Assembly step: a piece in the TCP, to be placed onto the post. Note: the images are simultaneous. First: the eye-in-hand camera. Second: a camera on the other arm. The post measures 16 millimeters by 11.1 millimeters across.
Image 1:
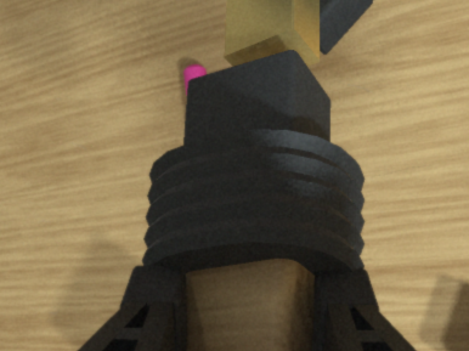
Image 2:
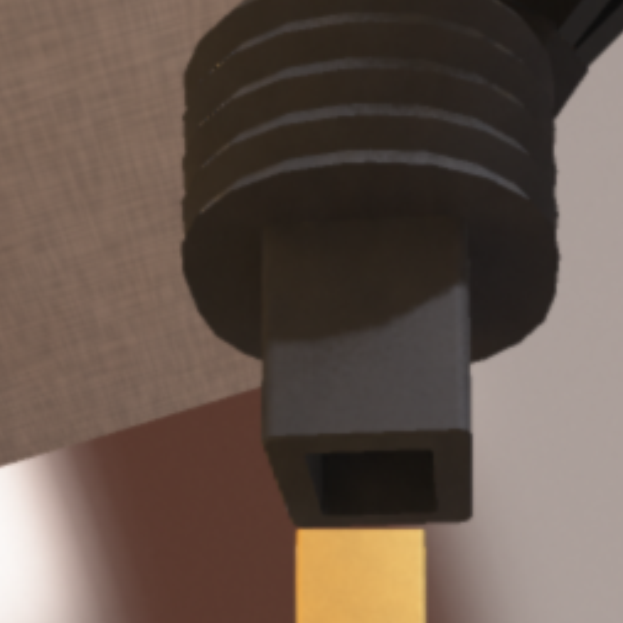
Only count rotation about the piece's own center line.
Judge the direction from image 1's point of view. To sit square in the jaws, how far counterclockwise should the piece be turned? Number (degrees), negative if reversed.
-28

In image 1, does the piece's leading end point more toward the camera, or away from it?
away
